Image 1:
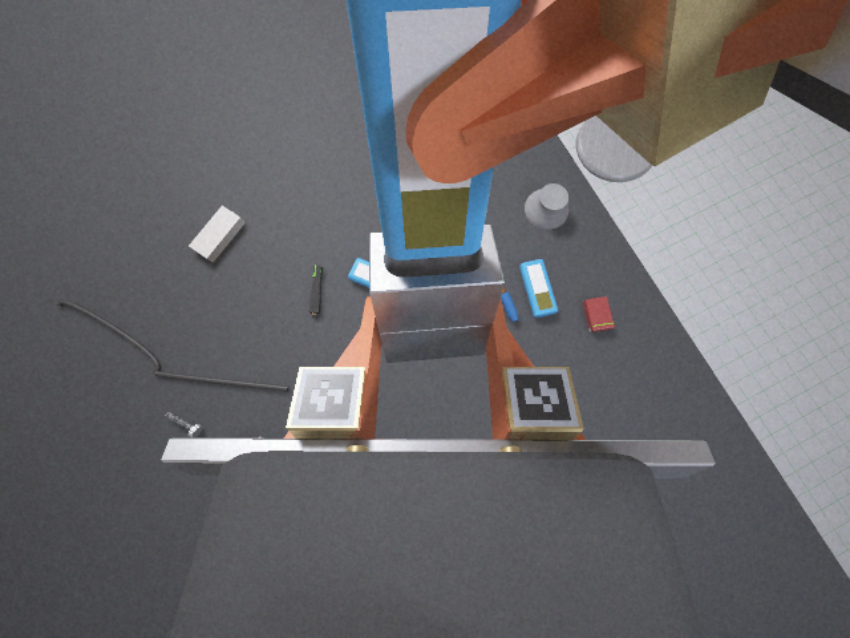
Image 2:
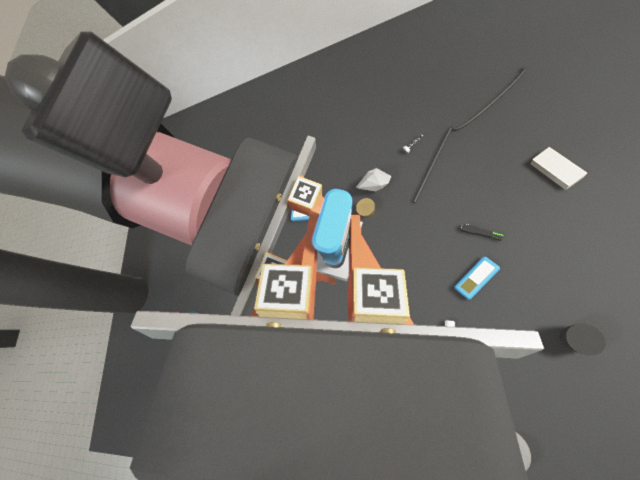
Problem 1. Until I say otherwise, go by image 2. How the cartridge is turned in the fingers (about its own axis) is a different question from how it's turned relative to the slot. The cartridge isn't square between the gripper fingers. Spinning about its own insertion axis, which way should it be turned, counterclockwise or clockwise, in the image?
counterclockwise

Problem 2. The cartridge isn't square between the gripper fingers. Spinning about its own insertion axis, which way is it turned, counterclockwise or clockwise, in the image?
clockwise
